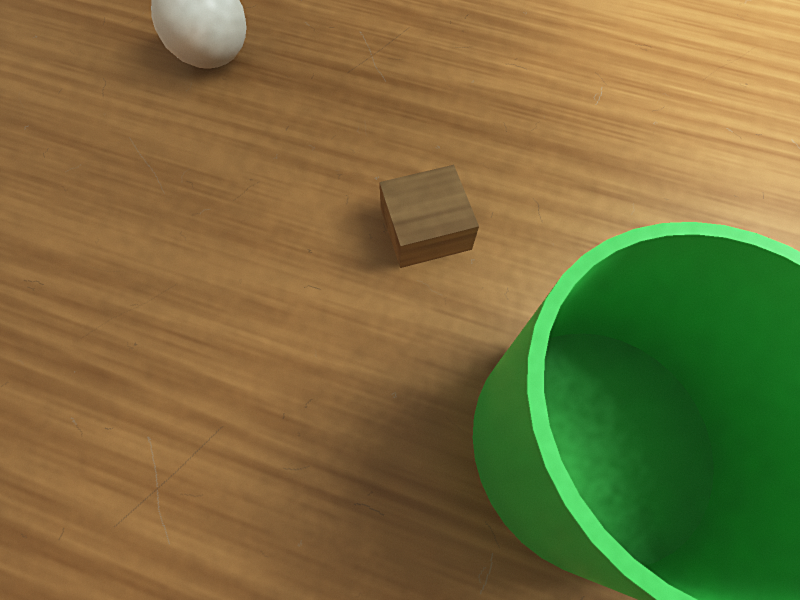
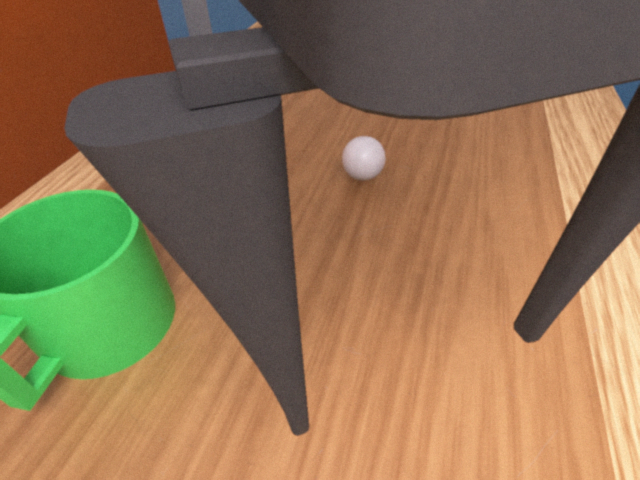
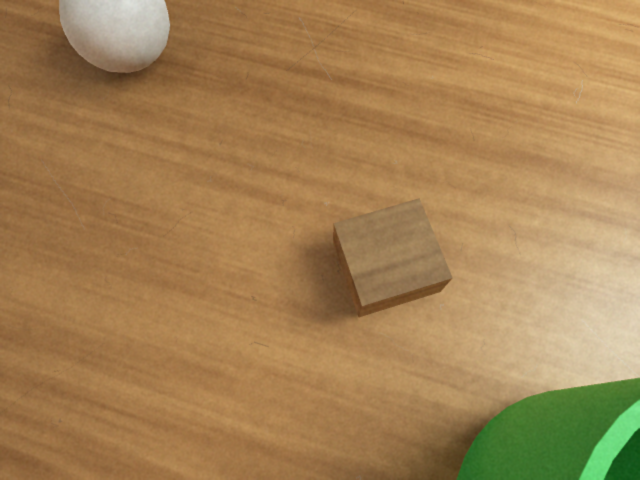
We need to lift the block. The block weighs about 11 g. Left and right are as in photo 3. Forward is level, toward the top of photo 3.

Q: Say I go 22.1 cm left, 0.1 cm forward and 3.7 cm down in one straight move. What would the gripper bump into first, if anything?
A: Nothing
